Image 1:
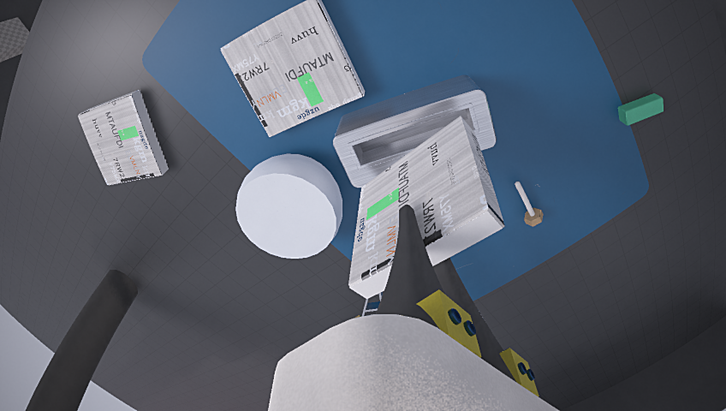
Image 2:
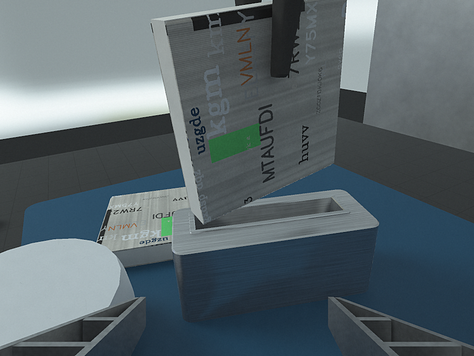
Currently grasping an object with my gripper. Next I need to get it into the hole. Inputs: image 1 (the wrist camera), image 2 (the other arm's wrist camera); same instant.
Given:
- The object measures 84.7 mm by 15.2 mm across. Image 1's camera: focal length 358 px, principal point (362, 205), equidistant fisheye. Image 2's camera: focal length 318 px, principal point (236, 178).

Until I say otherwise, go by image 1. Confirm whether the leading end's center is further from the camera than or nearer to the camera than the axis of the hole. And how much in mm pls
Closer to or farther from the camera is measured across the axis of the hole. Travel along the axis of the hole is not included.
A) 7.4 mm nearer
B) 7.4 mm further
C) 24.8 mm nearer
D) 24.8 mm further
B

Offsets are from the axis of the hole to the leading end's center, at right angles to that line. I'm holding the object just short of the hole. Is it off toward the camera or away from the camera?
It's off away from the camera.

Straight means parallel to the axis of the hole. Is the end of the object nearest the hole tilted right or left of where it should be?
right

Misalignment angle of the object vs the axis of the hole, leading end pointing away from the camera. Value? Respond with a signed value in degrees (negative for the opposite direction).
-7

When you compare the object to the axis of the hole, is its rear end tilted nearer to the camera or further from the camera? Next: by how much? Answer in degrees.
7 degrees further

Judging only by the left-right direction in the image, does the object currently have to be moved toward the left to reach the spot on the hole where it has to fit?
No

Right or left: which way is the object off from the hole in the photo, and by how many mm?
Left, 1.1 mm

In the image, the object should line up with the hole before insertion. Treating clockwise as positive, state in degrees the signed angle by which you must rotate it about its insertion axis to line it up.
+22°

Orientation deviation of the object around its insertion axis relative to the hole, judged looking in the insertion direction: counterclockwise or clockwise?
counterclockwise

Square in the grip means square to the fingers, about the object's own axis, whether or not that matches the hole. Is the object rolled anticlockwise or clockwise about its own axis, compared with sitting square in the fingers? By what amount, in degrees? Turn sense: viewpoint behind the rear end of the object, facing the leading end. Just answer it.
0 degrees
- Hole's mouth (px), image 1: (413, 137)
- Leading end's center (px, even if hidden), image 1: (415, 159)
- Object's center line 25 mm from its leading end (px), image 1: (417, 182)
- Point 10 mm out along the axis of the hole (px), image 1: (414, 143)
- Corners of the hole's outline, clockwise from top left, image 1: (352, 146), (468, 108), (474, 129), (361, 165)
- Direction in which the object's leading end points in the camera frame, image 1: [0.08, -0.66, 0.75]
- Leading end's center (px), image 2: (267, 185)
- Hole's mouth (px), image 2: (268, 211)
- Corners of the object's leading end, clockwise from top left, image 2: (192, 210), (315, 156), (332, 164), (204, 224)
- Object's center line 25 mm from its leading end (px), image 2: (265, 144)
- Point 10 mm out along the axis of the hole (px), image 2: (268, 196)
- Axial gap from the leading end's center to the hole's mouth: 20.6 mm
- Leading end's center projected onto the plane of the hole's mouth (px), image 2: (267, 218)
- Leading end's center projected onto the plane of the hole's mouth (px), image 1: (413, 147)
